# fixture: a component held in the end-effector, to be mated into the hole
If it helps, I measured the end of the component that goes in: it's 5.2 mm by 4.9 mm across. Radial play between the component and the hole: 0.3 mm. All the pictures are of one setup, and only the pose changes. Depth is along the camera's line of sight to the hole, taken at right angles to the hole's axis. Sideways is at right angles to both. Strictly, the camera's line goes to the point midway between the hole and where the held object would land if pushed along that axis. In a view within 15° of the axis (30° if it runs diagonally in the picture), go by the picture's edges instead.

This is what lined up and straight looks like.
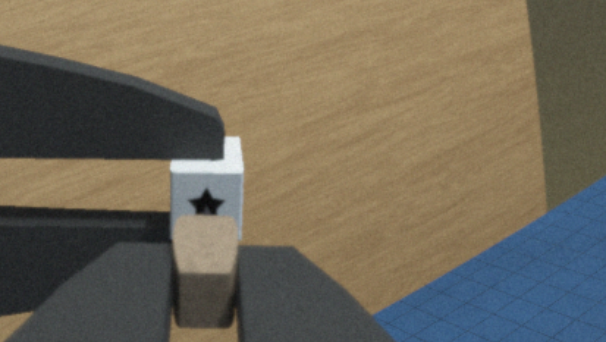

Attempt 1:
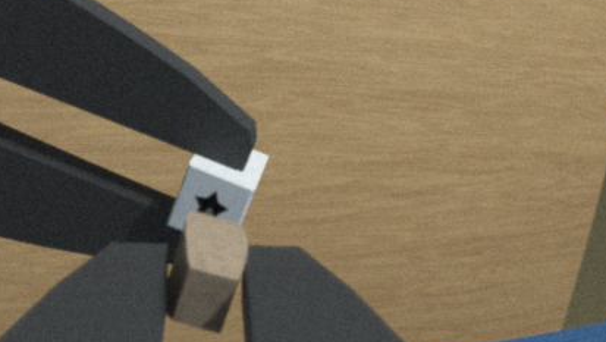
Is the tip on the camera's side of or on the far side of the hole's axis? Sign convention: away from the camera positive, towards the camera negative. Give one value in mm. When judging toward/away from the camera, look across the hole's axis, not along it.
-2.4

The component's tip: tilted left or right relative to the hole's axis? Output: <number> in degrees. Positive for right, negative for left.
-9

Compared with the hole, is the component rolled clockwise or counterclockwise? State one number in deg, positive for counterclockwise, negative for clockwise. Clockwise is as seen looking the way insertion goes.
3

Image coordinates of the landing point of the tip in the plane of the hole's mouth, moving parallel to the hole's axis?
(217, 198)

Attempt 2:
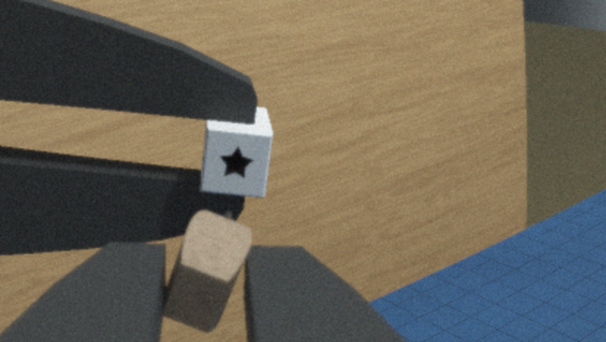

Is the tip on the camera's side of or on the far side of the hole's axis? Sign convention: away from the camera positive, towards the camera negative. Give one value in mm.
3.2

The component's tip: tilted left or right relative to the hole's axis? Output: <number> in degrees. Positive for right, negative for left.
8

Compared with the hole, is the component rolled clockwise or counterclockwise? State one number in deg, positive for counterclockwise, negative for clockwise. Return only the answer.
-13

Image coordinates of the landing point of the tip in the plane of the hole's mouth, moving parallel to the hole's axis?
(223, 179)

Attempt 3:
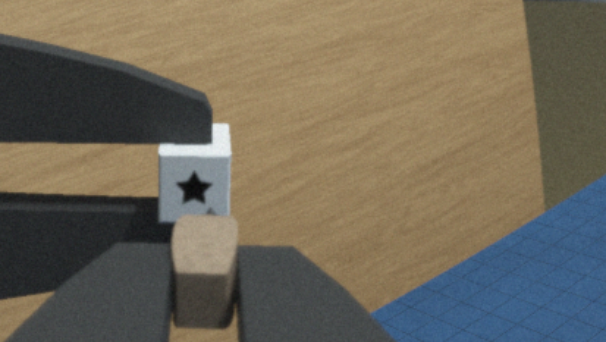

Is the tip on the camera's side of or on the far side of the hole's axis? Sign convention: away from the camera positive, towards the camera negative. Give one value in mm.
2.3

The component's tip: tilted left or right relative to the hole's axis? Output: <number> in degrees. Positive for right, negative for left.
2

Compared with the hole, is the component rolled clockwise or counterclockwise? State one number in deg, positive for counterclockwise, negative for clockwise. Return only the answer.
0

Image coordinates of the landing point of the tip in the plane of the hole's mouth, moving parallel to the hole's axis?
(210, 202)

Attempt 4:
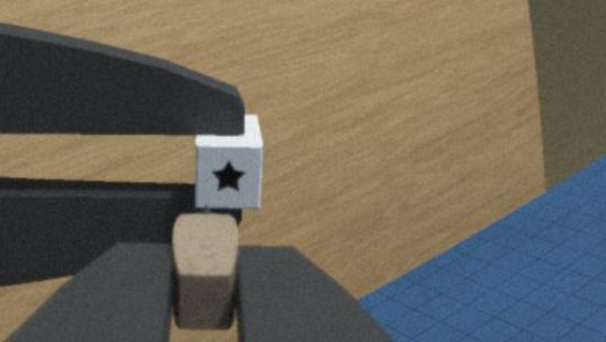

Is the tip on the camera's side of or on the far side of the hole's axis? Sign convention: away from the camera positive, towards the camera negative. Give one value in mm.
-0.2

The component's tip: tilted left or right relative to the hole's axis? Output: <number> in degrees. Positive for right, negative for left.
0

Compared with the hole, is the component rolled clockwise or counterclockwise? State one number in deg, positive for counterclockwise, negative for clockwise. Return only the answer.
0

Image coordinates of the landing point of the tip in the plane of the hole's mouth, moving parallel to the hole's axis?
(206, 176)

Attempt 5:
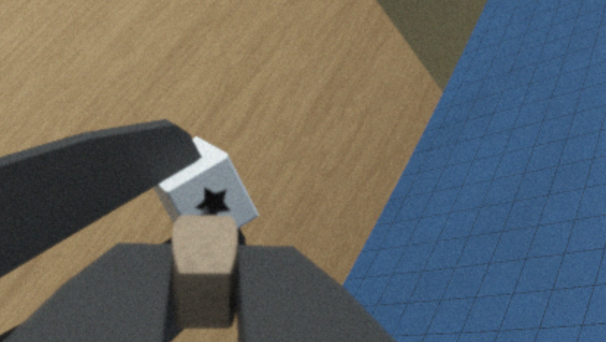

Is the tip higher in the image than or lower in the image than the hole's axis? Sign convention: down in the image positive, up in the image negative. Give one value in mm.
1.1

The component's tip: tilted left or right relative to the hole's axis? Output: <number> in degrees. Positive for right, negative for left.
15

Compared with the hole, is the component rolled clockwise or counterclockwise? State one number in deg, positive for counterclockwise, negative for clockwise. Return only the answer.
-27

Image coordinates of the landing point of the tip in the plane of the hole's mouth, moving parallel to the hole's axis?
(195, 210)

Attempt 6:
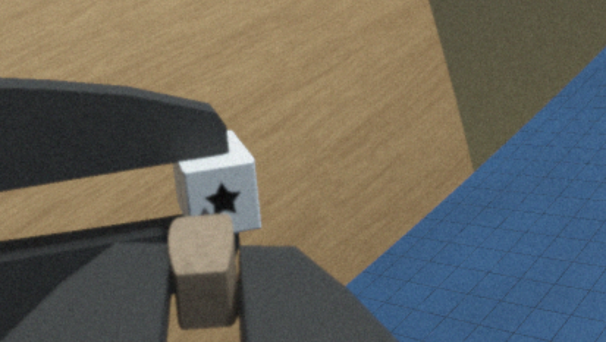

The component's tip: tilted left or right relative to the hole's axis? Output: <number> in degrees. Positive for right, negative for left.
9

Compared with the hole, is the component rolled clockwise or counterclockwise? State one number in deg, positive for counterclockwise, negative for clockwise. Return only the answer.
-2

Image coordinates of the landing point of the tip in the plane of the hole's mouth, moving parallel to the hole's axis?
(199, 206)
